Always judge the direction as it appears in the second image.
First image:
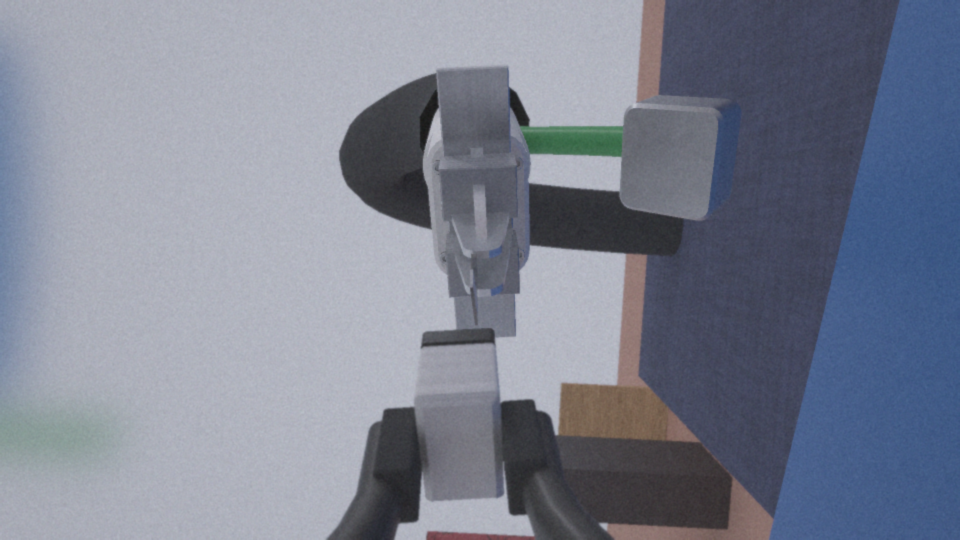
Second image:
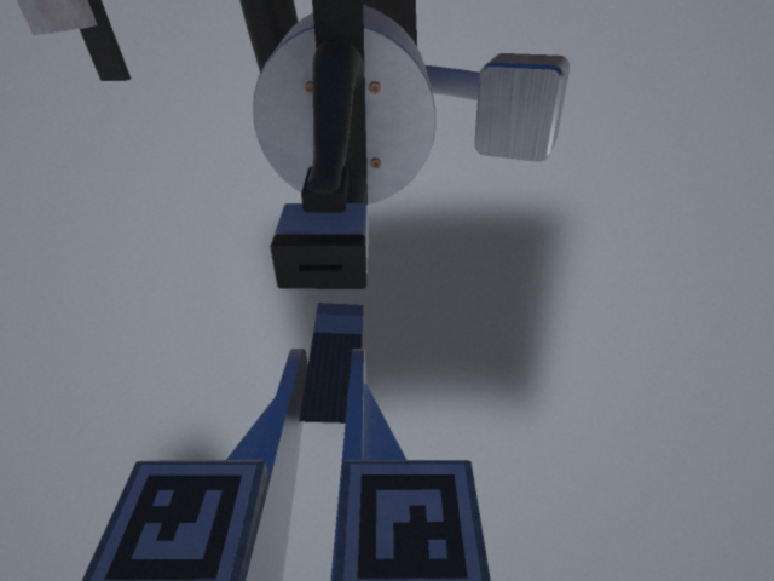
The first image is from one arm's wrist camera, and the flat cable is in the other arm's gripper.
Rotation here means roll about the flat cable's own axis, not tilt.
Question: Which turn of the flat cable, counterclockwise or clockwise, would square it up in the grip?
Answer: Counterclockwise
